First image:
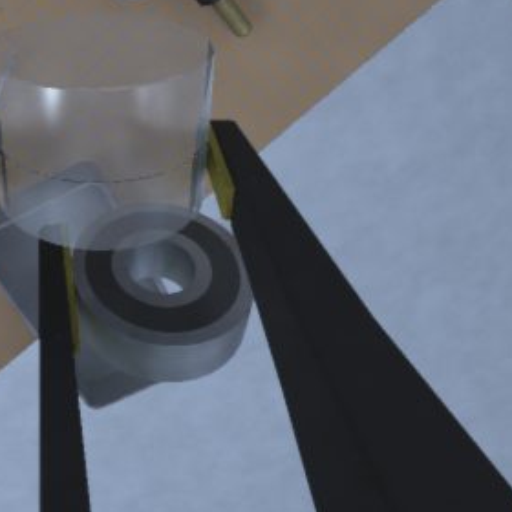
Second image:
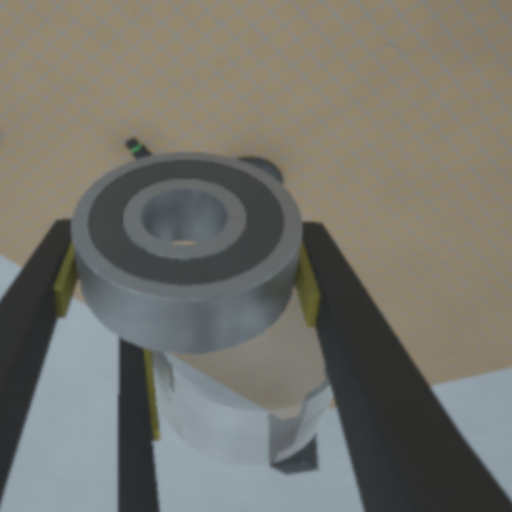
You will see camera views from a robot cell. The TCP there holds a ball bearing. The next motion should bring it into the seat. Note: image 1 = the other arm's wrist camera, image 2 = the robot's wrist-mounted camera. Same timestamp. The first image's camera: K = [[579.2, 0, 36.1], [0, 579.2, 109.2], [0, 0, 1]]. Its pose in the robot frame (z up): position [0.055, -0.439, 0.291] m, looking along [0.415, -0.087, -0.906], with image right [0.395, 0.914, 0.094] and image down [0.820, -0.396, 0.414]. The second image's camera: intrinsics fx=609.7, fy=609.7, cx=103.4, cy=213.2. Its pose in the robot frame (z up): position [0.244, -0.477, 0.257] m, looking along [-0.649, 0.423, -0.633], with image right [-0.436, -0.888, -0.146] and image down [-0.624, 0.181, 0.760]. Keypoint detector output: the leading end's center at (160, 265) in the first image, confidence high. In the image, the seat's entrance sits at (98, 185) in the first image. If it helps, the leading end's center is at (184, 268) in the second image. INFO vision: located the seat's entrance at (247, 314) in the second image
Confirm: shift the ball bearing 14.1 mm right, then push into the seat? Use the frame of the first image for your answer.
No. That move goes the wrong way. Swing the ball bearing's tail end 9.5° toward the camera, pivoting on its leading end. Move the ball bearing 14.1 mm left. Then guide it straight in.
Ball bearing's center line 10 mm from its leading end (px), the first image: (158, 292)
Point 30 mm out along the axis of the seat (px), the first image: (100, 290)
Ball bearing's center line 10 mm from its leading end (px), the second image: (184, 230)
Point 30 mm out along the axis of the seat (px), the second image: (259, 229)
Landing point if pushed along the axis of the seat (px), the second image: (184, 323)
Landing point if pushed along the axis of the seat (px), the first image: (164, 187)
